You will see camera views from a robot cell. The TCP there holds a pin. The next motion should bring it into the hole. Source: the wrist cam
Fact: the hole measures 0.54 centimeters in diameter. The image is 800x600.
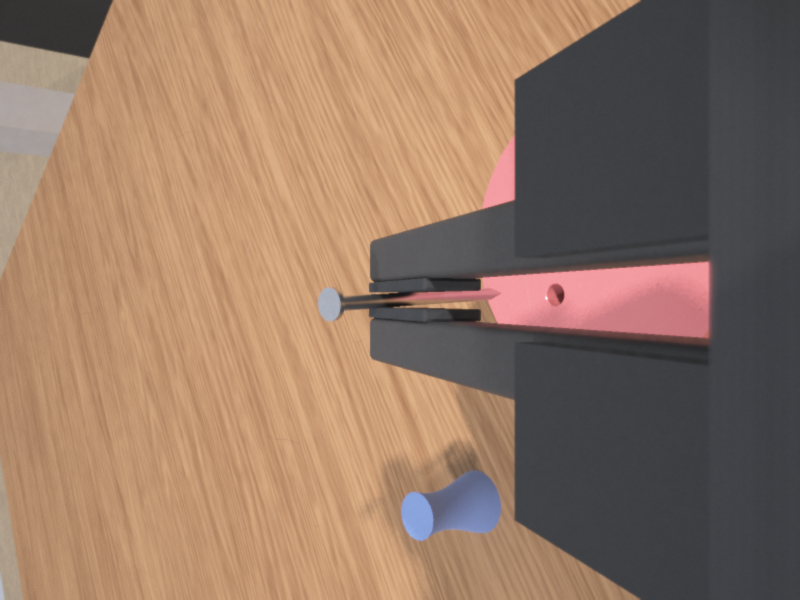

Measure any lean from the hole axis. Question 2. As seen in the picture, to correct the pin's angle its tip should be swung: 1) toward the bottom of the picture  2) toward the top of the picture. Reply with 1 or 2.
1

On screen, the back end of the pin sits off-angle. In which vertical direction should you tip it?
Up

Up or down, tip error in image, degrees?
Up 3°

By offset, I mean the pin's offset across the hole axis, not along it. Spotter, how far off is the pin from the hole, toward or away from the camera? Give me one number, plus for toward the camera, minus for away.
+2.9 mm

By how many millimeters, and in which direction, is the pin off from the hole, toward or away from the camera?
2.9 mm toward the camera

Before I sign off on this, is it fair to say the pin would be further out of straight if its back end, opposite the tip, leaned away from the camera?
No
